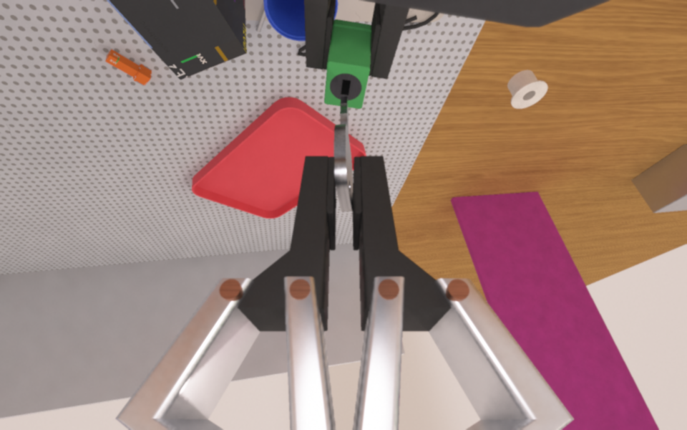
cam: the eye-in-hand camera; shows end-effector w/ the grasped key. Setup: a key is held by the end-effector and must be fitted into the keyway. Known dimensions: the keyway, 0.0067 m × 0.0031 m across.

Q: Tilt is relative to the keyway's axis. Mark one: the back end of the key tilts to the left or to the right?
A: right
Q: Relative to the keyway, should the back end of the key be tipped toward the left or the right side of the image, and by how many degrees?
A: Toward the left side, 4 degrees
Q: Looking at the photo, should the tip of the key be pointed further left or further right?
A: It should be pointed further right.
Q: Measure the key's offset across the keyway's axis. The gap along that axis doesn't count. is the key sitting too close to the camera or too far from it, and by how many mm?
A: too far from the camera, 2 mm
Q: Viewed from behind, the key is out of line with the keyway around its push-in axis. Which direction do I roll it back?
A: Clockwise
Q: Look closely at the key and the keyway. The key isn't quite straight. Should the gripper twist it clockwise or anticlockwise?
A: clockwise
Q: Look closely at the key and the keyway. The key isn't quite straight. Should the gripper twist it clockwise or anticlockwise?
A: clockwise
